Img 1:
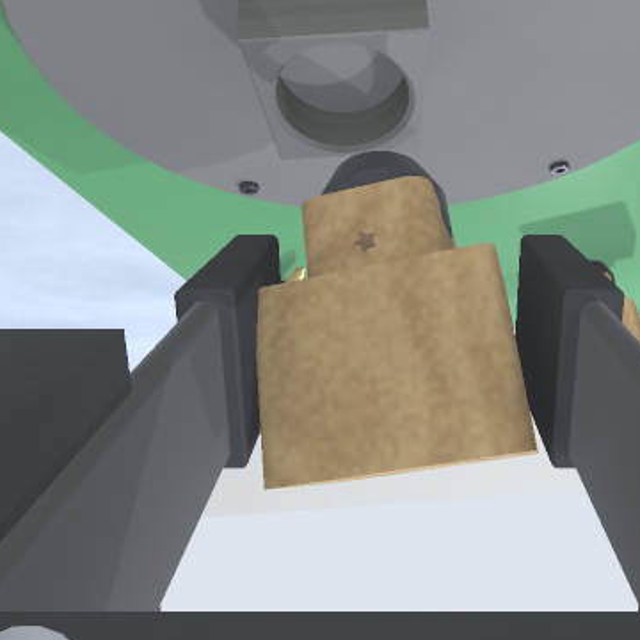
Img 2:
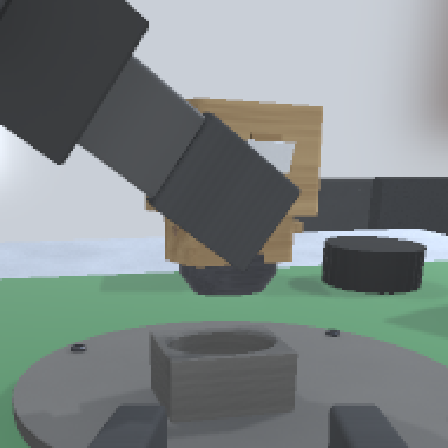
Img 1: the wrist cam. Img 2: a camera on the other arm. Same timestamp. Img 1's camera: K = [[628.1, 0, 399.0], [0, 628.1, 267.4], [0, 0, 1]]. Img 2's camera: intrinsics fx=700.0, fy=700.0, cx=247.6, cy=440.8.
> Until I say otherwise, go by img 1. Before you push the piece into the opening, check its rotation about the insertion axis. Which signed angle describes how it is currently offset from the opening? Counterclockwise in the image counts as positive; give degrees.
+13°
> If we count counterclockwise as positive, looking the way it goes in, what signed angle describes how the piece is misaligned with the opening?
13°
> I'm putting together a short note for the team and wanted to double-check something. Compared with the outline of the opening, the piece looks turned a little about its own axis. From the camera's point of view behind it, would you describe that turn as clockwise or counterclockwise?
Counterclockwise
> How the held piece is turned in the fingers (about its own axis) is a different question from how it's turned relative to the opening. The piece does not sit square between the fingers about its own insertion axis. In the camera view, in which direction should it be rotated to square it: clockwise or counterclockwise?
Clockwise
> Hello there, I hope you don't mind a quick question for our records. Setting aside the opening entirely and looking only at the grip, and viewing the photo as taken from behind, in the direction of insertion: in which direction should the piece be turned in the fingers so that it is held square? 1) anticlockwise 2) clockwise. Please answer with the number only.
2
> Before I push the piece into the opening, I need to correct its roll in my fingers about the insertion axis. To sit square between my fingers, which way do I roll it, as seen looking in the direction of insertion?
Clockwise
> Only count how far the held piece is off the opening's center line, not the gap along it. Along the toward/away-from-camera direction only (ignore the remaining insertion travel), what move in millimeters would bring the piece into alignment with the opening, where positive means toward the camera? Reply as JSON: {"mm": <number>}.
{"mm": 4}
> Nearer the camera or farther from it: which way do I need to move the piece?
Nearer the camera.
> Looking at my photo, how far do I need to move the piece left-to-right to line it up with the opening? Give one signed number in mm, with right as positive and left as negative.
-6 mm
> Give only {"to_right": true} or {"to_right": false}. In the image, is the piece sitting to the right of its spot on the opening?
{"to_right": true}
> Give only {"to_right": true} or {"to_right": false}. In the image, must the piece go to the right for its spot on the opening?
{"to_right": false}
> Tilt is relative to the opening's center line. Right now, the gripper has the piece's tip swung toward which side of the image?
Left
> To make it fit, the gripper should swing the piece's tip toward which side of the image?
Right
